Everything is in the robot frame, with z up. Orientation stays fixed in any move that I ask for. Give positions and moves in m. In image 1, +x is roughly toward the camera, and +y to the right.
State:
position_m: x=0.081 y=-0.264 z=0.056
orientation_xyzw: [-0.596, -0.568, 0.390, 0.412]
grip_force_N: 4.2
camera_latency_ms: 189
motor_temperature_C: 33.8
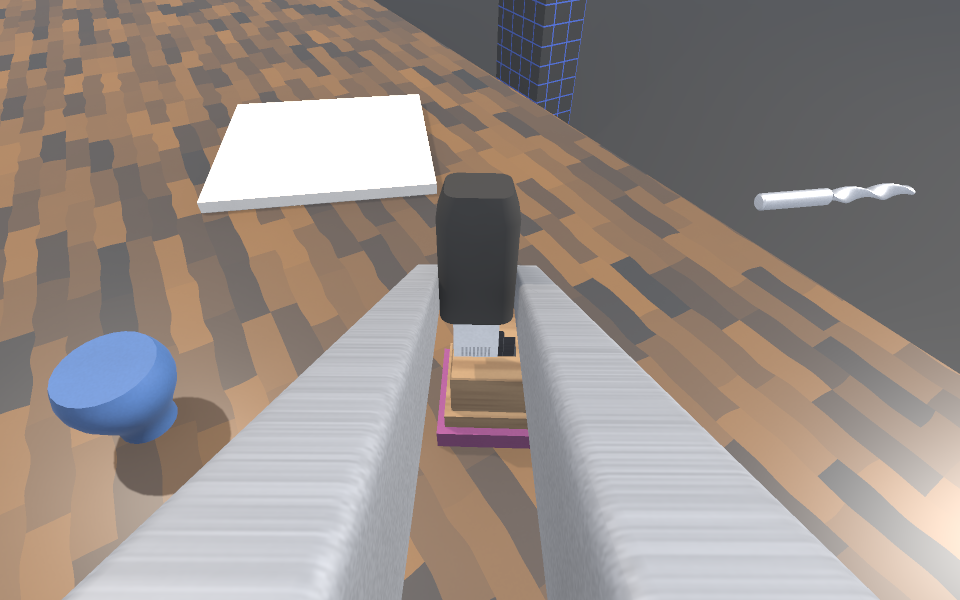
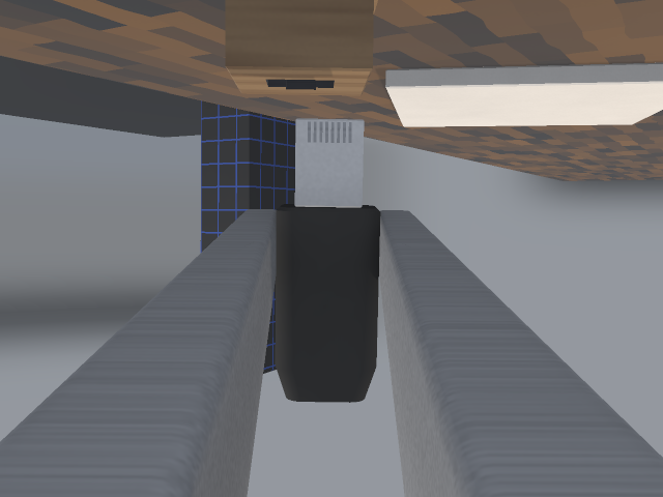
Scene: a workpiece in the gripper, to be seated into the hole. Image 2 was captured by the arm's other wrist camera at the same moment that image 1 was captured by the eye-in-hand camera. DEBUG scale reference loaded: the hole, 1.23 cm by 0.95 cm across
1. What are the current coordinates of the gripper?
x=0.081 y=-0.264 z=0.056
